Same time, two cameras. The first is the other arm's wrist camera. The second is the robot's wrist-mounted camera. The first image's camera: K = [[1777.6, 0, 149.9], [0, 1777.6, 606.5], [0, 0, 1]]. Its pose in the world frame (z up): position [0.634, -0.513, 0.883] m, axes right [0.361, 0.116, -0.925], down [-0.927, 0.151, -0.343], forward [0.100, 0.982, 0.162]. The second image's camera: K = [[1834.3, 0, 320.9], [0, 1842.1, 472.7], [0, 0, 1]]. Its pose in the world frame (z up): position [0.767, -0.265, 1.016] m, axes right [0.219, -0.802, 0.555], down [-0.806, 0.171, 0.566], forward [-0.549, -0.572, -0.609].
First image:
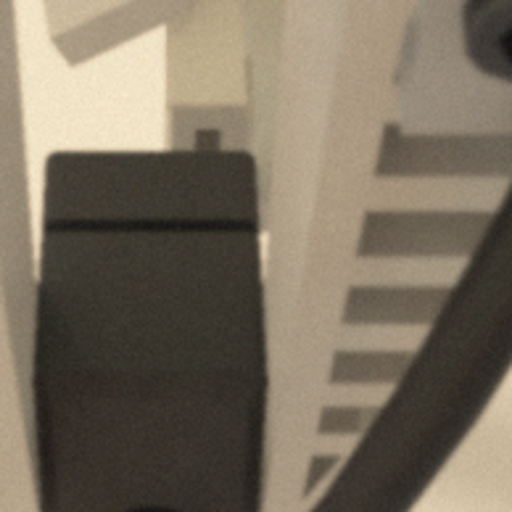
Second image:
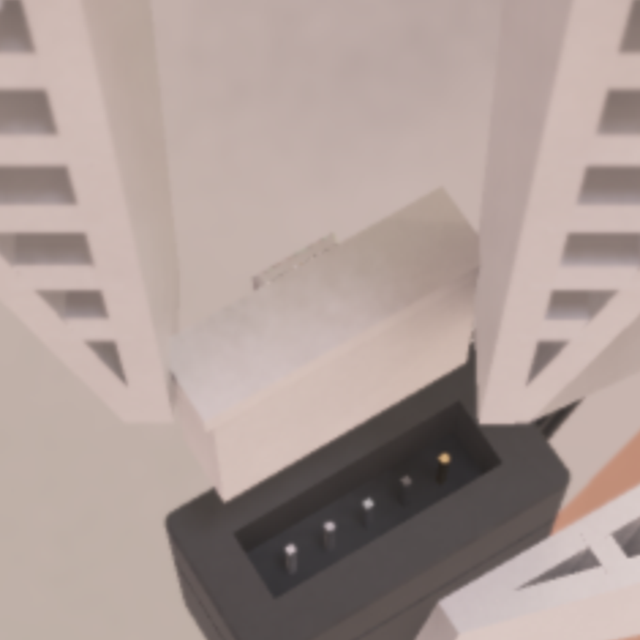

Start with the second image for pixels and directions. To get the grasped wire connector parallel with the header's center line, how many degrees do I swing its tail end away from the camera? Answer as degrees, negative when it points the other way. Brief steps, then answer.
If it were straight, the grasped wire connector would be seen about 23° from end-on
It's seen about 23° from end-on
Its tail end leans 23 - 23 = 0°
So: 0
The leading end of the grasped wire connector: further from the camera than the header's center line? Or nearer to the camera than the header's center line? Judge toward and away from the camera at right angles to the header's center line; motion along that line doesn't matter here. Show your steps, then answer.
The second image: leading end at [325, 401], header at [368, 497]
The first image: leading end at [205, 213], header at [150, 306]
Let g be the gap along the axis, d the offset away from the second image's camera, and s the offset to the right in the second image
s ≈ -4.1 mm
In the second image it looks 7.9 mm out along the axis: 0.34 g + 0.94 d + 0.03 s = 7.9
In the first image it looks 8.6 mm out along the axis: 0.68 g + 0.41 d + 0.61 s = 8.6
Solving: g = 14.3 mm, d = 3.4 mm
So: further
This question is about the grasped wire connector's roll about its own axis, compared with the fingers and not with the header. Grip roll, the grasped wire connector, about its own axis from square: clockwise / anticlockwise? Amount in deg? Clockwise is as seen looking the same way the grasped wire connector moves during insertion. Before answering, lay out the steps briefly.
Across its leading end, its midline runs from [204, 471] to [444, 333]
Square in the fingers, that would run from [184, 401] to [467, 401]
So it's rolled about 32° anticlockwise
So: 32° anticlockwise
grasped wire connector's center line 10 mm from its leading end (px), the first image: [203, 144]
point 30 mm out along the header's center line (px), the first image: [150, 95]
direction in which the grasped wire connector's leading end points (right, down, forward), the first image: [0.00, 0.80, -0.61]
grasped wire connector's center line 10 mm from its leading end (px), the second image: [326, 352]
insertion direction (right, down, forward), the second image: [0.00, 0.35, 0.94]
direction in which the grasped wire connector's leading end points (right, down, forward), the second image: [0.00, 0.35, 0.94]
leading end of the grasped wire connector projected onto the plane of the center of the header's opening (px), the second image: [325, 461]
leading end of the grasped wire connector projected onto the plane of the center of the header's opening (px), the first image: [208, 318]
